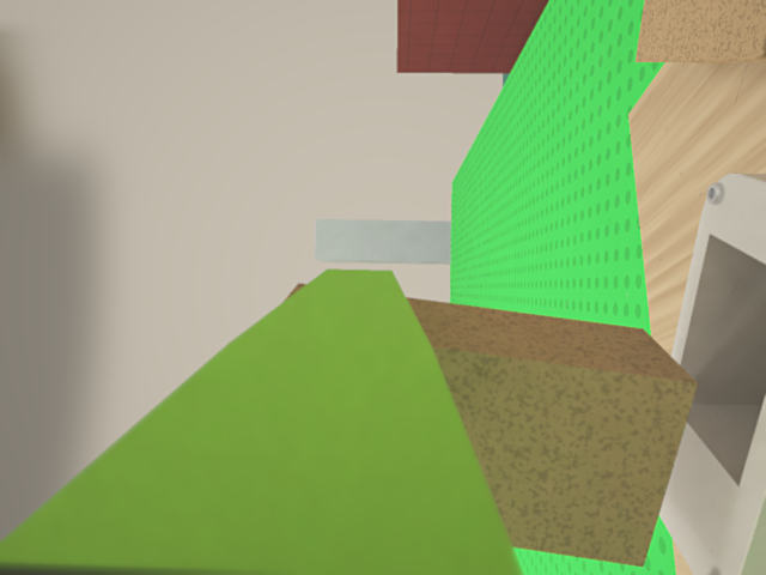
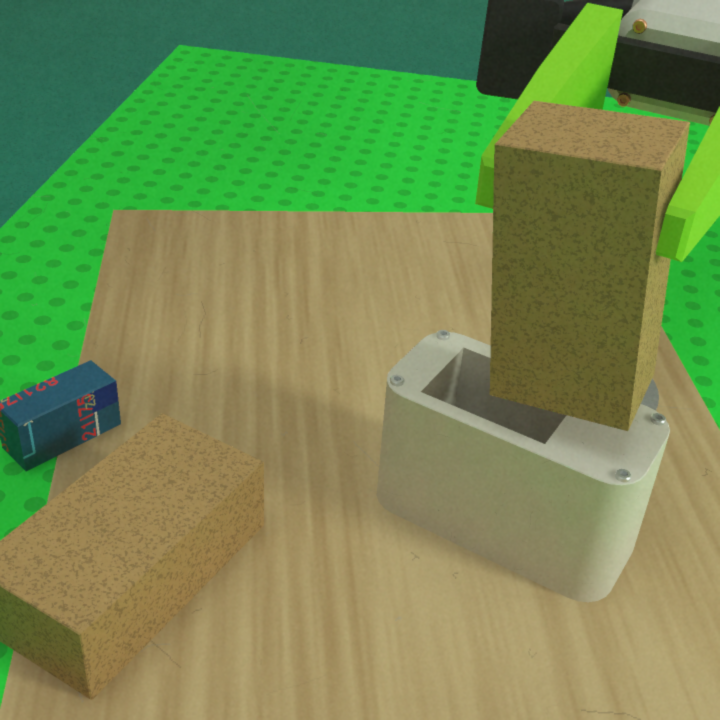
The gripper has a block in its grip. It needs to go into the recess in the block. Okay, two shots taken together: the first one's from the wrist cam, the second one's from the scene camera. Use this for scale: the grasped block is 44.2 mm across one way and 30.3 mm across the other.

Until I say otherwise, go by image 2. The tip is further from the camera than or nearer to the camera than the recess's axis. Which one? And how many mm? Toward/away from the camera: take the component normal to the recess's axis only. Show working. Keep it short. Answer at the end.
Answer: Image 2: tip at (572, 385), recess at (501, 393)
Image 1: tip at (644, 440), recess at (723, 353)
Let g be the gap along the axis, d the offset away from image 2's camera, and s the offset to the right in image 2
s ≈ 21.7 mm
In image 2 it looks 6.3 mm out along the axis: 0.79 g + 0.61 d - 0.02 s = 6.3
In image 1 it looks 16.4 mm out along the axis: 0.87 g - 0.48 d + 0.08 s = 16.4
Solving: g = 13.4 mm, d = -6.3 mm
Answer: Nearer, 6.3 mm
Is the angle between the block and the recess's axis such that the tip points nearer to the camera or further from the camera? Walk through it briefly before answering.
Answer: If it were straight, the block would be seen about 54° from end-on
It's seen about 52° from end-on
Its rear end leans 54 - 52 = 2° nearer to the camera, so its tip points further from the camera
Answer: Further
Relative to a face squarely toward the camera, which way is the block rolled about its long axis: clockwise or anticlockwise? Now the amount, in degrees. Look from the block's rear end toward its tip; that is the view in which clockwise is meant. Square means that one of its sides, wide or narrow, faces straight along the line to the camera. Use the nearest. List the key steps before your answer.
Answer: Across its tip, its midline runs from (506, 368) to (641, 402)
Square to the camera, that would run from (502, 379) to (643, 391)
So it's rolled about 15° clockwise
Answer: Clockwise, 15°
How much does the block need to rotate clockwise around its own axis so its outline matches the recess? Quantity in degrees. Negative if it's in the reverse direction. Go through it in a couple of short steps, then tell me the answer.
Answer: Across its tip, its midline runs from (506, 368) to (641, 402)
Matched to the recess, that would run from (508, 365) to (639, 405)
So it's rolled about 5° anticlockwise
Answer: 5
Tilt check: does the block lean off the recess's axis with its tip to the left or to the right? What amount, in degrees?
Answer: Right, 6°
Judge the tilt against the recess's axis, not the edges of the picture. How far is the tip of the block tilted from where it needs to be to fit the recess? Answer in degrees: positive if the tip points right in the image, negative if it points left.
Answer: +6°
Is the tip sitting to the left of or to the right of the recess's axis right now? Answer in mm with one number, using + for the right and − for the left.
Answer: 21.7
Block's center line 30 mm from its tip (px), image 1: (514, 422)
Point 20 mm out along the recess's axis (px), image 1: (630, 351)
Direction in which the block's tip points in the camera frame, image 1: [0.99, 0.13, -0.05]
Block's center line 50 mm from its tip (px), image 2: (583, 249)
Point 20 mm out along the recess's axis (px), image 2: (510, 344)
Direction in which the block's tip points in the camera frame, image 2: [0.06, 0.80, 0.60]
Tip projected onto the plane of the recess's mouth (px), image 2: (565, 417)
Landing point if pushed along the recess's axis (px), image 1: (702, 442)
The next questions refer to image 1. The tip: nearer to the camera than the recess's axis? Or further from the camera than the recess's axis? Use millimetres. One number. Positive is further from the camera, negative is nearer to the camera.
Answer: 11.3
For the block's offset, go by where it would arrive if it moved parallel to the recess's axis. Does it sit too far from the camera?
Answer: Yes.
